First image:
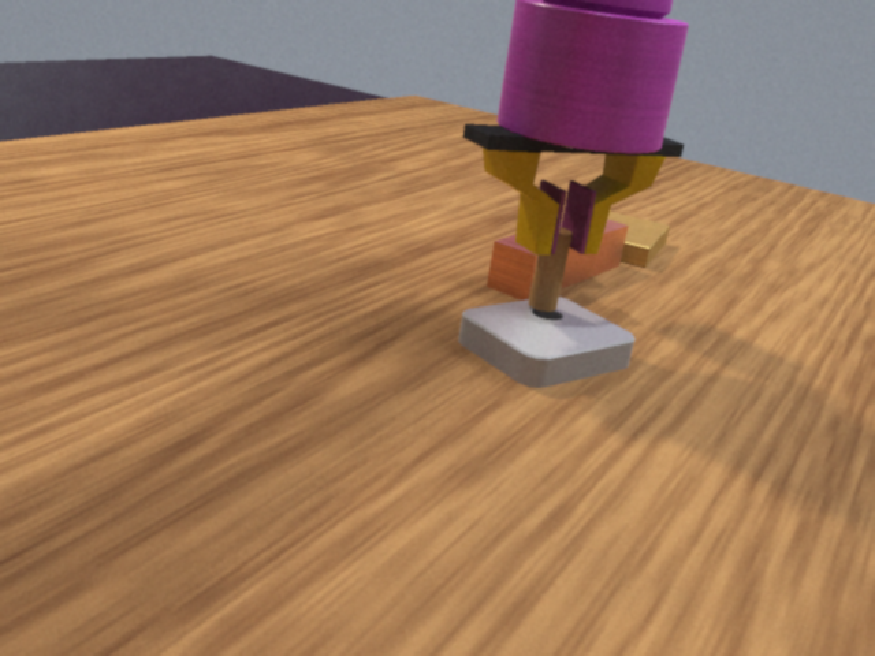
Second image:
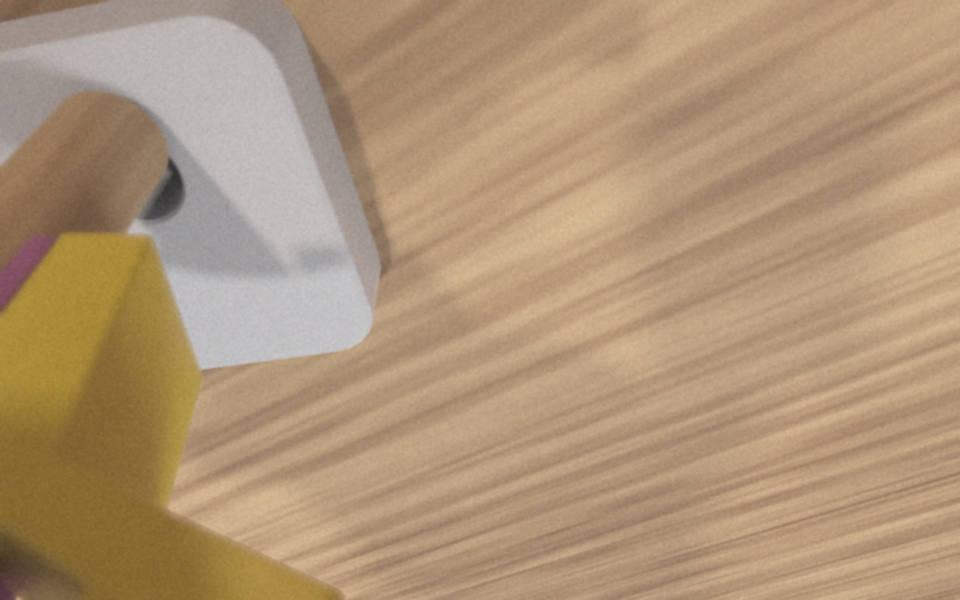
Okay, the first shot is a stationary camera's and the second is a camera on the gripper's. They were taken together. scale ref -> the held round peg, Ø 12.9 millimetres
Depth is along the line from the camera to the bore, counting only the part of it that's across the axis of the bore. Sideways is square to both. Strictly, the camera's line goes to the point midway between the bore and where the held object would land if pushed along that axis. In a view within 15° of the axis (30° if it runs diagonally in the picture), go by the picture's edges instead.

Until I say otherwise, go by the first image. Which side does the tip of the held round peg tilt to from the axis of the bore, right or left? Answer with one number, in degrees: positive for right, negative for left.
-1

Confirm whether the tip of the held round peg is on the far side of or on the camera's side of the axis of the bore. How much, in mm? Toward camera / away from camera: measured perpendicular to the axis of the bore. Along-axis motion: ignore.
Far side, 5.3 mm

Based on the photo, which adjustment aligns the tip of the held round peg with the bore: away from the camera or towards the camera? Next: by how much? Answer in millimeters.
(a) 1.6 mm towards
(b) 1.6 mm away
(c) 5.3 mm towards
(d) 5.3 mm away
c
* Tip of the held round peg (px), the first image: (542, 305)
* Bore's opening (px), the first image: (547, 313)
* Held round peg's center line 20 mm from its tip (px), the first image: (550, 264)
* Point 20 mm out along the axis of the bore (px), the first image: (555, 272)
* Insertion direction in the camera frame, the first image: [-0.14, 0.91, 0.39]
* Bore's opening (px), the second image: (127, 179)
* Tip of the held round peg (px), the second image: (111, 141)
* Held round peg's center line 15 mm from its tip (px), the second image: (57, 213)
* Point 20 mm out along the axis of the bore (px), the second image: (56, 280)
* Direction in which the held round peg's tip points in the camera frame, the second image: [-0.02, -0.67, 0.74]
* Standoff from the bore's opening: 1.4 mm
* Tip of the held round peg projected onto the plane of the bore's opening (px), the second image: (116, 135)
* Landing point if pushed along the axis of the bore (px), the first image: (541, 308)

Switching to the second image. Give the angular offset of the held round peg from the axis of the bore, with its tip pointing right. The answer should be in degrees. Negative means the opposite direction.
-1
